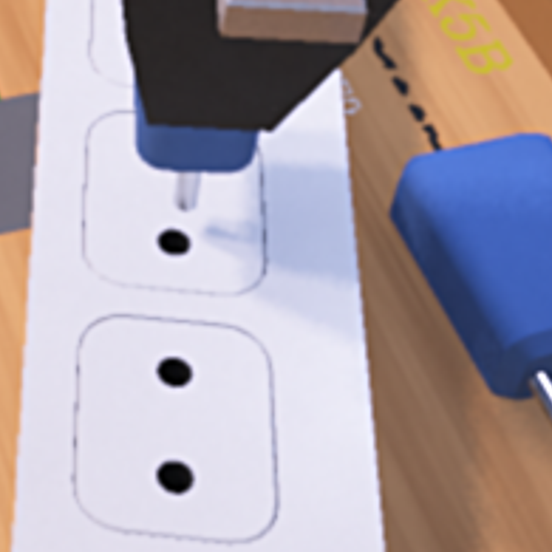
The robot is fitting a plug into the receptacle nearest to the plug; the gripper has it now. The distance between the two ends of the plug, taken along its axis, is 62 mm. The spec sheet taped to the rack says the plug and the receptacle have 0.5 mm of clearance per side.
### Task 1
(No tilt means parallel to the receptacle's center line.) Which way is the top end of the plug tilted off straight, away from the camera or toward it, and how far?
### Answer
Toward the camera, 7 degrees

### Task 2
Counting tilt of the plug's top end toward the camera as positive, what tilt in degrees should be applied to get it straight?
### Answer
-7°

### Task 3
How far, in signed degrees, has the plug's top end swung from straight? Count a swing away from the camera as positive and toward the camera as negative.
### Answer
-7°

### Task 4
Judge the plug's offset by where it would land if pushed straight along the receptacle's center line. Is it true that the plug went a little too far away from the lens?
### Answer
Yes
